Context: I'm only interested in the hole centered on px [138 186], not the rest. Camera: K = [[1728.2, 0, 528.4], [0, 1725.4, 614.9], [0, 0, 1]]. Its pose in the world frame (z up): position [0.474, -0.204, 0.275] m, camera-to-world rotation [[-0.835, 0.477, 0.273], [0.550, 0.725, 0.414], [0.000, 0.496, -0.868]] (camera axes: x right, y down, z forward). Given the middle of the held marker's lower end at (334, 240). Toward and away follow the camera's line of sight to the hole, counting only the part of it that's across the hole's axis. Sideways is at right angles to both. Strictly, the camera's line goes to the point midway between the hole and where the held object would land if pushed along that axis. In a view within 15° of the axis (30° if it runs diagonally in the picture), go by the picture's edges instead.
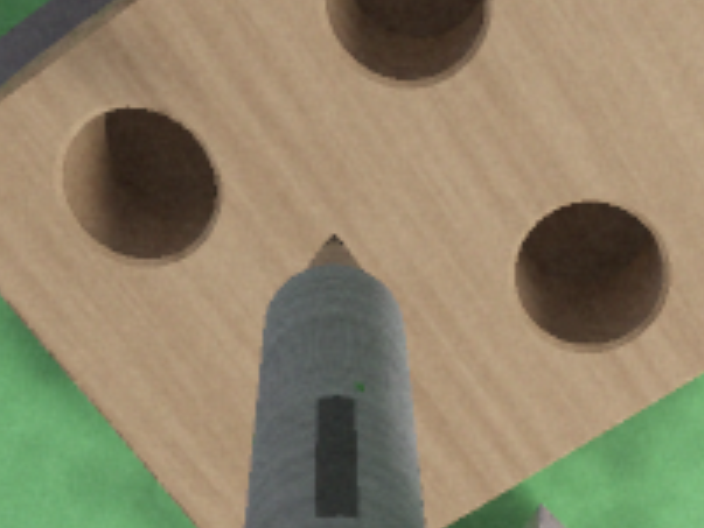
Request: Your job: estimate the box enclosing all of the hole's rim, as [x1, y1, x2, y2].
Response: [61, 109, 215, 261]
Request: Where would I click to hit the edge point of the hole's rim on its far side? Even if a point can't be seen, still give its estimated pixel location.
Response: (107, 251)
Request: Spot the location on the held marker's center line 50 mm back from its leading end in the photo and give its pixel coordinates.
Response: (334, 418)
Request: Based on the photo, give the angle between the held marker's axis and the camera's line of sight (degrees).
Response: 17.4 deg
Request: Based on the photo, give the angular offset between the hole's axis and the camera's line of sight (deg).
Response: 20.0 deg
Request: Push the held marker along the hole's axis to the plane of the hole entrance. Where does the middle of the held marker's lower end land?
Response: (353, 180)
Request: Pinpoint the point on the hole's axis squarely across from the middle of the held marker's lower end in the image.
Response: (96, 247)
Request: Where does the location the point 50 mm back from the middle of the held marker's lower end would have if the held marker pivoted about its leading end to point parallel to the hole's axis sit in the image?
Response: (277, 420)
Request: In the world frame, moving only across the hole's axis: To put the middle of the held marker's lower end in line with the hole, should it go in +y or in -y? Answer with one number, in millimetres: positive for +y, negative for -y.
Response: -14.0
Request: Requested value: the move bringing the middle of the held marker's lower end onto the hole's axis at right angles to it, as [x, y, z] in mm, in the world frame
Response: [22.5, -14.0, 0.0]
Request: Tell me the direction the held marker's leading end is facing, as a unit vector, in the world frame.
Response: [0.08, -0.05, -1.00]
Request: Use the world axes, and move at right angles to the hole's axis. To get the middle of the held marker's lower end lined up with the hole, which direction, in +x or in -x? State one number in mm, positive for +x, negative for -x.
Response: +22.5
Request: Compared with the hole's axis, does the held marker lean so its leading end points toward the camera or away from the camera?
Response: Away
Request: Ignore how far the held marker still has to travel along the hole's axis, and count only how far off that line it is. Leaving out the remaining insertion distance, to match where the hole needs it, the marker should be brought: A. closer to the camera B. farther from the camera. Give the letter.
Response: B
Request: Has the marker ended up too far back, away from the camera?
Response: No
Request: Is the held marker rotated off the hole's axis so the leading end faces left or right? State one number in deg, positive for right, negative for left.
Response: -4.9
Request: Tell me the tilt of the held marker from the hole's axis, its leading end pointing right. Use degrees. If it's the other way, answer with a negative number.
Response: -4.9
